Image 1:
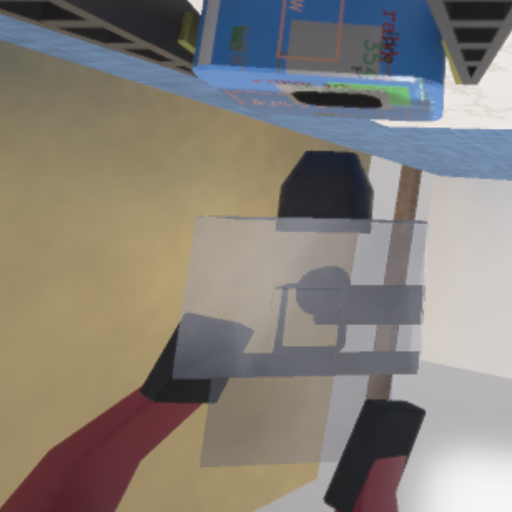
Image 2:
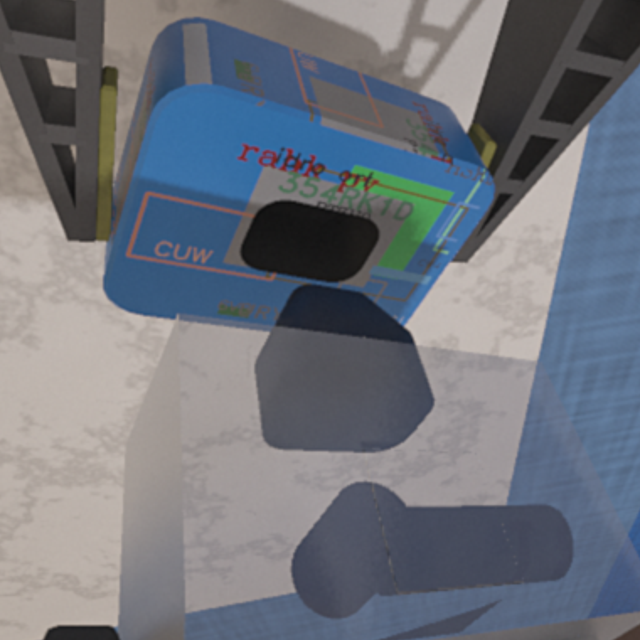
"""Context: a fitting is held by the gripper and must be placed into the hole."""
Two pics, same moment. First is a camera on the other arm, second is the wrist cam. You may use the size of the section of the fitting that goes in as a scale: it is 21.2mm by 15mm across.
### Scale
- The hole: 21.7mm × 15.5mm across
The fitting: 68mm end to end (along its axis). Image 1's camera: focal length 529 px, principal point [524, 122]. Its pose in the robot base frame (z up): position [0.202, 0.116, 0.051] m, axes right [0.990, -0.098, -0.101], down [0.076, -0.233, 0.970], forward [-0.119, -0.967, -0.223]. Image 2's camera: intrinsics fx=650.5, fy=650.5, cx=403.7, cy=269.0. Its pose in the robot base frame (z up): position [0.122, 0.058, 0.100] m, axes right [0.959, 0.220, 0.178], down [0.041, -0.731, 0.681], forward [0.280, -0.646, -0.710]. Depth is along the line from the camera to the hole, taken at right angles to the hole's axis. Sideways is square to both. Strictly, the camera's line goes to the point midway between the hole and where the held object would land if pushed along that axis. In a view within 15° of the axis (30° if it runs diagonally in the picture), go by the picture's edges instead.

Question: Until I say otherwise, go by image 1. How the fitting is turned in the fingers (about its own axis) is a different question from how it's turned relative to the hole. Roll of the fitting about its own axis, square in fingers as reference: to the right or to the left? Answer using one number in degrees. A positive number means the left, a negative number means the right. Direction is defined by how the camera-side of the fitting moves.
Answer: -28
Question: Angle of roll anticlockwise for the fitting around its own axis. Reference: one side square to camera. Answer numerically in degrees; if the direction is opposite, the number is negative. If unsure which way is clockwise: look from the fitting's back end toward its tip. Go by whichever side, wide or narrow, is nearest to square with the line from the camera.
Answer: 11
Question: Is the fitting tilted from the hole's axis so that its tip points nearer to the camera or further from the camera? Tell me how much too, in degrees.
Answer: 0°
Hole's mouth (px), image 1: [338, 100]
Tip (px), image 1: [332, 153]
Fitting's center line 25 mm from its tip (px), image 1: [322, 254]
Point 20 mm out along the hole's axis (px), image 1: [331, 176]
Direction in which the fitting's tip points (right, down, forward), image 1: [0.02, -0.98, 0.22]
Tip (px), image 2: [325, 307]
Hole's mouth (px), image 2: [311, 244]
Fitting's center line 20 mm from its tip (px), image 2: [351, 422]
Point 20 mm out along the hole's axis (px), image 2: [333, 337]
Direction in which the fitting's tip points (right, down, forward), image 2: [-0.25, -0.69, 0.67]
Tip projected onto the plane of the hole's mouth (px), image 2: [310, 244]
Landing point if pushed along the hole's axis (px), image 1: [337, 100]
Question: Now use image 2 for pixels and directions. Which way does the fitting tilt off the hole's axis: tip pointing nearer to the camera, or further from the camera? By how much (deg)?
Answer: 0°
